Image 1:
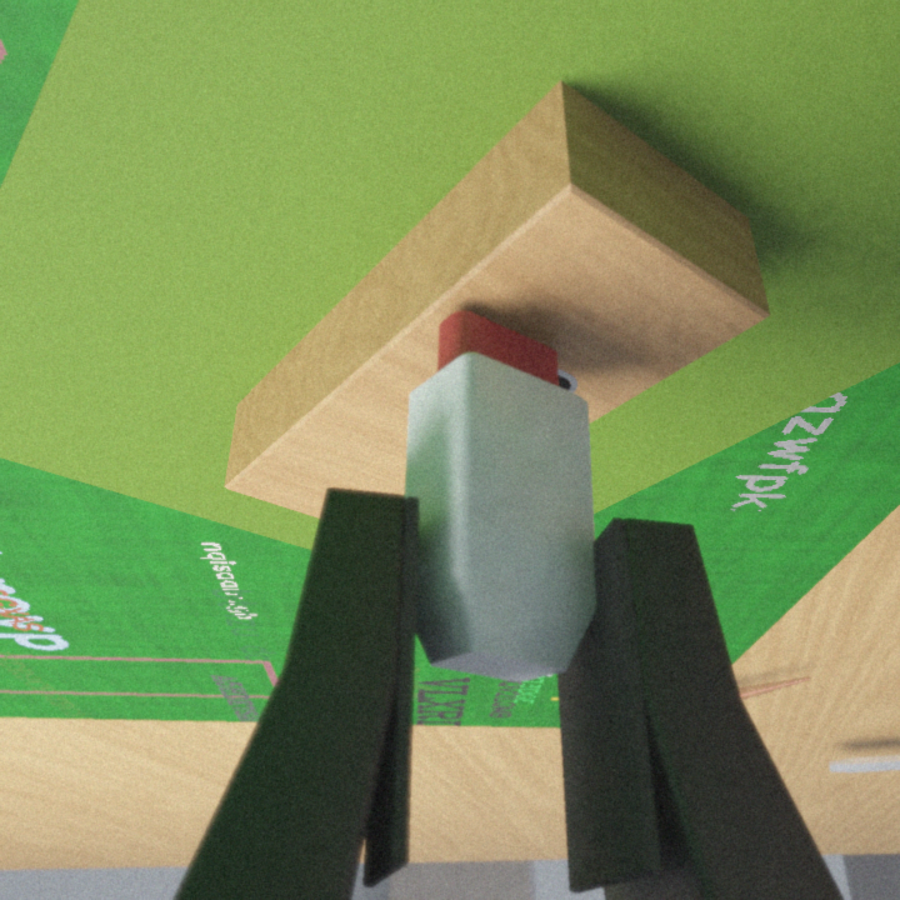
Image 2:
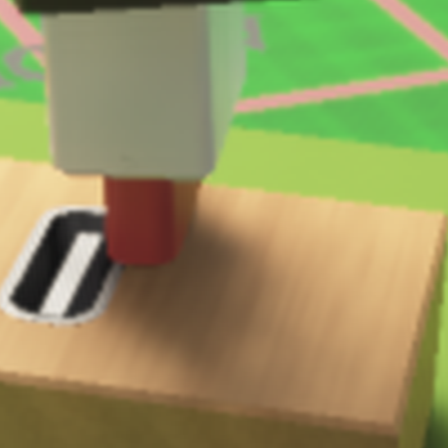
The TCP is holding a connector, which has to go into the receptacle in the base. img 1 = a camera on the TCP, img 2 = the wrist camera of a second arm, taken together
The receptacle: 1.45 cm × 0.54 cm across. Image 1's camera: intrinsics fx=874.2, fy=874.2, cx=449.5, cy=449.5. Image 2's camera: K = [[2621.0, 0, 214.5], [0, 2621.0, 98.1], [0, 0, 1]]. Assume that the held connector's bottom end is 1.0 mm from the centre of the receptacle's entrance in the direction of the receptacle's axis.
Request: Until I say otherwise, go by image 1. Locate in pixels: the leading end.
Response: (499, 339)
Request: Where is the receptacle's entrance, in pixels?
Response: (514, 372)
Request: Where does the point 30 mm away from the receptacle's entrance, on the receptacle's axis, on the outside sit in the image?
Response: (524, 628)
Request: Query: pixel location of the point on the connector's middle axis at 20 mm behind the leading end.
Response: (498, 516)
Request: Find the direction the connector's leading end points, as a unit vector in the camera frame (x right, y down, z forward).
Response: [0.03, -0.90, 0.44]
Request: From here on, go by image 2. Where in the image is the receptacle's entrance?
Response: (71, 262)
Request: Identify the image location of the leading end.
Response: (157, 216)
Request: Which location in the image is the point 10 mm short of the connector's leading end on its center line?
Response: (149, 80)
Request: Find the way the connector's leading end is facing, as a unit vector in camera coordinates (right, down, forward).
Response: [0.04, 0.90, 0.44]
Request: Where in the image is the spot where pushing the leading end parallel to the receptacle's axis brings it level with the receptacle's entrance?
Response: (156, 229)
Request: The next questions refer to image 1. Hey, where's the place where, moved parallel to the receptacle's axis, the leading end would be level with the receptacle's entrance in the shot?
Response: (499, 331)
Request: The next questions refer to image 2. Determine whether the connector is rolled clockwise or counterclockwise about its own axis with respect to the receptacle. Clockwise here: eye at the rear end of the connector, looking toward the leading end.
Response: counterclockwise
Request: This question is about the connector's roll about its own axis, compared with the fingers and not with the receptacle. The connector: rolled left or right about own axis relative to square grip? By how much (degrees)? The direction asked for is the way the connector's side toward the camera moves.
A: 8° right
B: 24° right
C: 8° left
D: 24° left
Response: D
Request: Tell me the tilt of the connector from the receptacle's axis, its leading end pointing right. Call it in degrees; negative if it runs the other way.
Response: +5
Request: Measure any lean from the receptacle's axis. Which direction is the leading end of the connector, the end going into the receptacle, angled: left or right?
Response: right
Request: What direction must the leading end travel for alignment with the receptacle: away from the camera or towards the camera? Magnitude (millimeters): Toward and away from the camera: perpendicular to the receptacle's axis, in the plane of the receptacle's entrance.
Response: 5 mm towards
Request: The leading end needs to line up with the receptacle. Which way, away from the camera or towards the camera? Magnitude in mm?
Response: 5 mm towards
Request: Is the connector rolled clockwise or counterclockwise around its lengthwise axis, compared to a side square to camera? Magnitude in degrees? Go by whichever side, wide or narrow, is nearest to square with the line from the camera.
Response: 11° clockwise
